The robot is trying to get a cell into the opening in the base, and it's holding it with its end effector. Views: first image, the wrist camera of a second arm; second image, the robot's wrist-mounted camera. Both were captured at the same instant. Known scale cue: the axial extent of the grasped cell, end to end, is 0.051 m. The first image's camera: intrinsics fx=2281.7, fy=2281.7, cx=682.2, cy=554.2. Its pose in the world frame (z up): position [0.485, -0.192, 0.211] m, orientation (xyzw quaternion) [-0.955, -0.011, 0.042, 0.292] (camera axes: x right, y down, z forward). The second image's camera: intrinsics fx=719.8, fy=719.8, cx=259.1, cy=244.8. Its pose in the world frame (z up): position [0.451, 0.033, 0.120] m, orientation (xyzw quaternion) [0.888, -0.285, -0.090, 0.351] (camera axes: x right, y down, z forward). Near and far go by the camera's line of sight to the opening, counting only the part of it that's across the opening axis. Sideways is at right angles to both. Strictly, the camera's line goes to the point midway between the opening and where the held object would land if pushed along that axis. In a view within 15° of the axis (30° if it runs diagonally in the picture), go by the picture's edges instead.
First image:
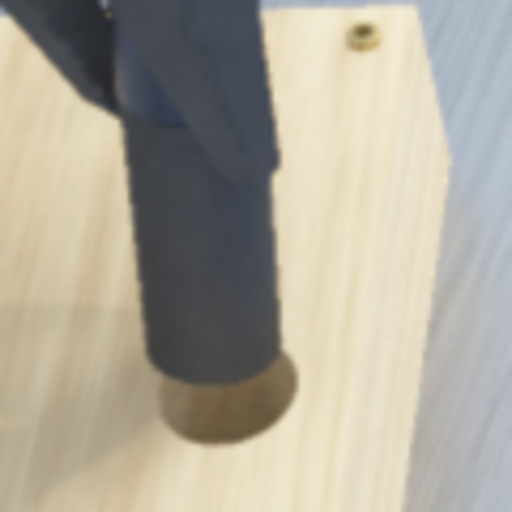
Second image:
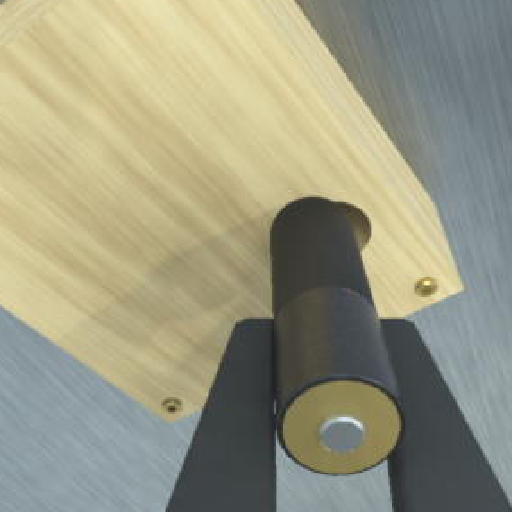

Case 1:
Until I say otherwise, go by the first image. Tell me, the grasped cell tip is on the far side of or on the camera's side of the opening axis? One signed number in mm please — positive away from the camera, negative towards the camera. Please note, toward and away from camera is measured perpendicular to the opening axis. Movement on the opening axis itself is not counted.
+4.1
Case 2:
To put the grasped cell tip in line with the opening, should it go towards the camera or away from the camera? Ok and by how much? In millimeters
4.1 mm towards
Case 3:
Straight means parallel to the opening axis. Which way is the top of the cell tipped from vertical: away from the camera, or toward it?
away
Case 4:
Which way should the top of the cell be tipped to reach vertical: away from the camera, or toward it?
toward
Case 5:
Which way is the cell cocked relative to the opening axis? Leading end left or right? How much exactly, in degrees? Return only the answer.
13° left
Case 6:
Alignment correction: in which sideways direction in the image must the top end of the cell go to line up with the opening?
Left
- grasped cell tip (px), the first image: x=214, y=347
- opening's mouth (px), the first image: x=228, y=389
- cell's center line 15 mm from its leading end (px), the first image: x=204, y=228
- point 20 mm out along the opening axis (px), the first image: x=179, y=263
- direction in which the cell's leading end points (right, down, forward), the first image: [-0.07, 0.75, 0.66]
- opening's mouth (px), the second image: x=328, y=234
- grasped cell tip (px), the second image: x=311, y=233
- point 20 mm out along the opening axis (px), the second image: x=343, y=319
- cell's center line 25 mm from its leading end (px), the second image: x=323, y=309
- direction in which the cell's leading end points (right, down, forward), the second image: [0.00, -0.44, 0.90]
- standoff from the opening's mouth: 2.3 mm
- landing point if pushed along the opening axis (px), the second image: x=310, y=225
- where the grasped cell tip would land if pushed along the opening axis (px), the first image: x=219, y=361
